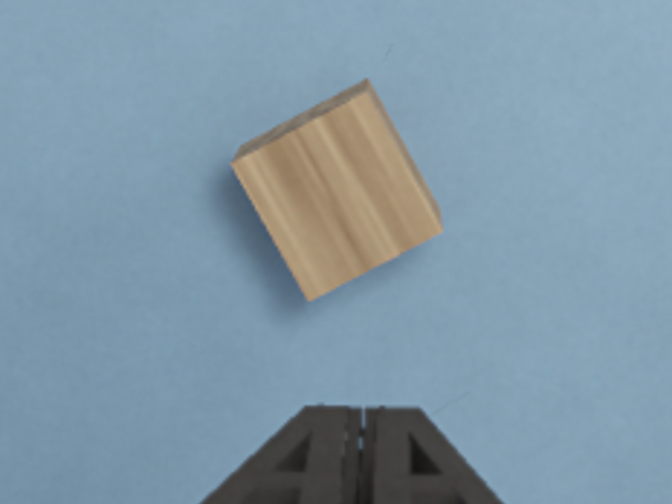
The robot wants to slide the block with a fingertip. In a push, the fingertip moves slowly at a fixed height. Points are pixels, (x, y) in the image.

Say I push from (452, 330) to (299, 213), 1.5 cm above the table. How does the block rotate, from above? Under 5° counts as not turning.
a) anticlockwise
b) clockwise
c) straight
b
